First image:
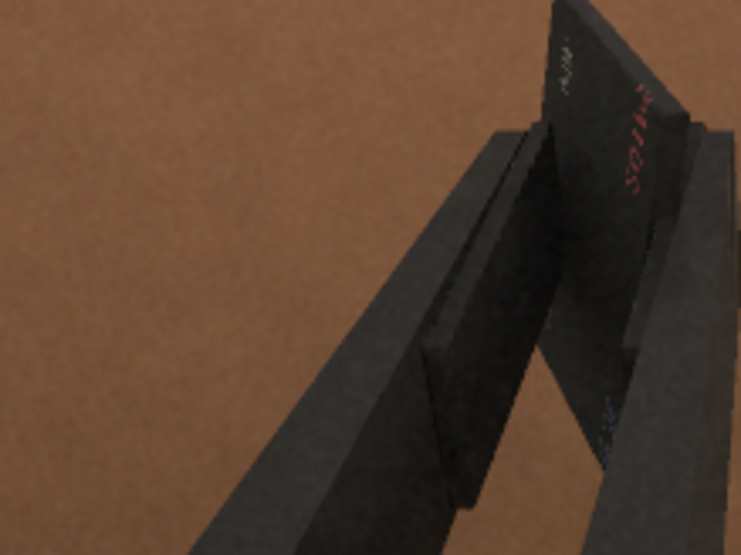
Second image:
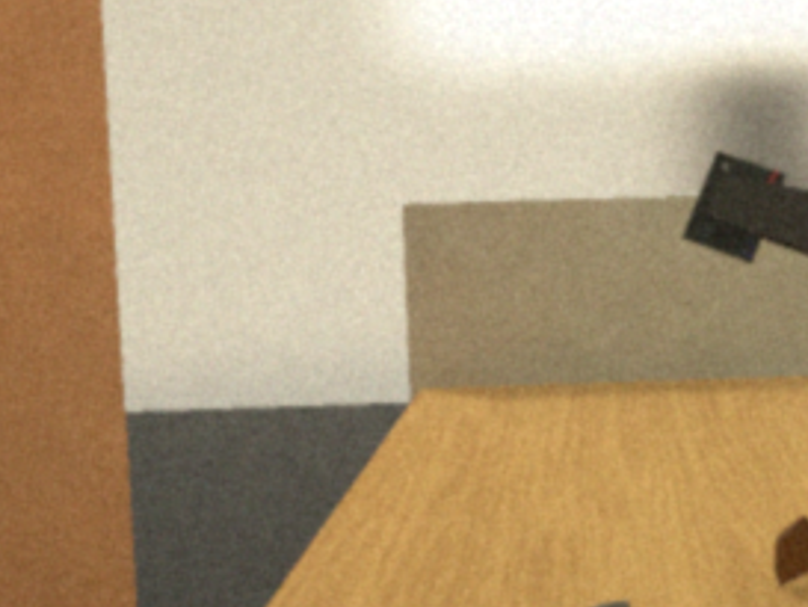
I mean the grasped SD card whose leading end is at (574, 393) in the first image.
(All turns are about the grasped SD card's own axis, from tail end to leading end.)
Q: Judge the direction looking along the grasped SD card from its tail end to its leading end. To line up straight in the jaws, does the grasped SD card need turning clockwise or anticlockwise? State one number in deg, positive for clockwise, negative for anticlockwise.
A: 32
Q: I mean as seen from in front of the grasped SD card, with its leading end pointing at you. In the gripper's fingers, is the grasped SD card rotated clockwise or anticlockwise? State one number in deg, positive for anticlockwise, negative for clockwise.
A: -32
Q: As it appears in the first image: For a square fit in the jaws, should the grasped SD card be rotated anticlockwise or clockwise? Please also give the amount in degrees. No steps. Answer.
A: Clockwise, 32 deg
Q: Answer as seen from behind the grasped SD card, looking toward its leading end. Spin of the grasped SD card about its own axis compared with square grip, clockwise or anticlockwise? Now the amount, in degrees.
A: Anticlockwise, 32 deg
